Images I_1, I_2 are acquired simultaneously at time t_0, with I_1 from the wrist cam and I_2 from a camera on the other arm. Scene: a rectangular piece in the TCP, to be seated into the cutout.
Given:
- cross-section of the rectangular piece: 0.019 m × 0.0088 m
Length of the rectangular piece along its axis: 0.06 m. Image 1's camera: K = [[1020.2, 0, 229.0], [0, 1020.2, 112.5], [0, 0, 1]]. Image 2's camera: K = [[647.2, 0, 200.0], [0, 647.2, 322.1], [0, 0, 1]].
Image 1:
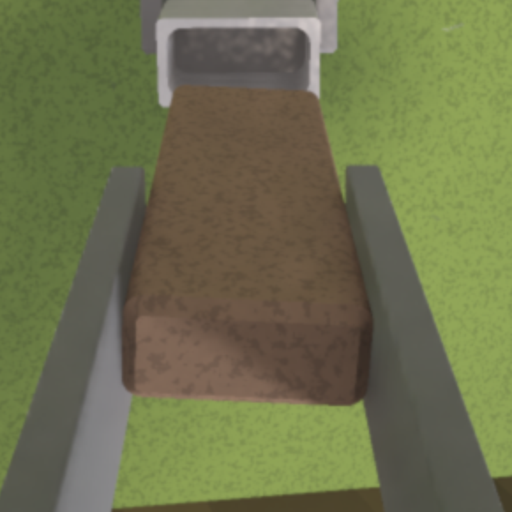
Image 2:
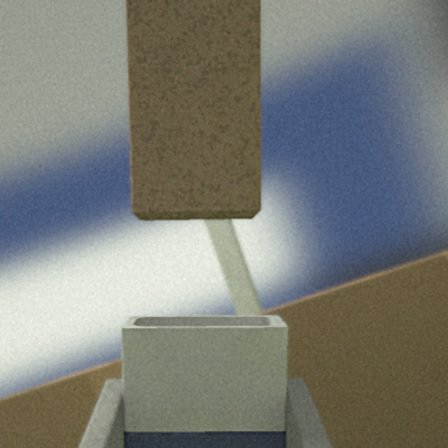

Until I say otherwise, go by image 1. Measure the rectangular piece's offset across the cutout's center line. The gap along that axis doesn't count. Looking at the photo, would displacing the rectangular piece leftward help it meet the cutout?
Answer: Yes

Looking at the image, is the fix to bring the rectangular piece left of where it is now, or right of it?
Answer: The fix is to bring it left.

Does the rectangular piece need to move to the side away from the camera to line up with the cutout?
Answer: No

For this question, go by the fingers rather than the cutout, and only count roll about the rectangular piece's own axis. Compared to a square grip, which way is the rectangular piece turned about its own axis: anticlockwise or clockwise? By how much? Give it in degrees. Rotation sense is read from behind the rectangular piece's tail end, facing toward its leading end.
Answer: Clockwise, 3 deg

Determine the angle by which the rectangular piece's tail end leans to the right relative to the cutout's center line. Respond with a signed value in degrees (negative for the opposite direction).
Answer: 0

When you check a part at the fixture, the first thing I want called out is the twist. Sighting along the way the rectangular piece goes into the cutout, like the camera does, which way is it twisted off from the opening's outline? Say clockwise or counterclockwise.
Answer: clockwise

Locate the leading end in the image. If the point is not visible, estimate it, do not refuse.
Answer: (244, 117)

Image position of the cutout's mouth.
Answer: (238, 63)

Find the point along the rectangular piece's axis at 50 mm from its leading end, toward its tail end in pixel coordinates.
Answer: (245, 299)

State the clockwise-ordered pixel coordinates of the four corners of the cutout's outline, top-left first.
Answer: (165, 27), (310, 27), (309, 97), (167, 98)

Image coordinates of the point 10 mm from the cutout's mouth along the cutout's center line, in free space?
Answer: (237, 81)

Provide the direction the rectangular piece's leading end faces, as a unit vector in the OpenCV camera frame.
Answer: [0.01, -0.30, 0.95]

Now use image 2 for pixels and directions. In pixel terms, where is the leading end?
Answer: (197, 219)

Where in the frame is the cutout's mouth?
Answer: (204, 321)

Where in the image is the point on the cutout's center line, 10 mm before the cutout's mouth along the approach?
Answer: (203, 253)

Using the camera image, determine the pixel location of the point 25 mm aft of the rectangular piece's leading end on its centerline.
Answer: (194, 45)

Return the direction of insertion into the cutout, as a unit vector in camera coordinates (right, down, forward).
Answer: [0.01, 0.99, 0.14]

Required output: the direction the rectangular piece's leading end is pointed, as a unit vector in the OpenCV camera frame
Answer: [0.01, 0.99, 0.14]

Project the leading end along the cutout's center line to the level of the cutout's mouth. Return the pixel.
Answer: (198, 318)

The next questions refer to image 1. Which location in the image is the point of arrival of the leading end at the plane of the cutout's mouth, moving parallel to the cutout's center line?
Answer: (245, 86)

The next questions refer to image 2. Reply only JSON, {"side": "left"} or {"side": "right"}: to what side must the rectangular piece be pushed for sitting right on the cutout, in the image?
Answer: {"side": "right"}
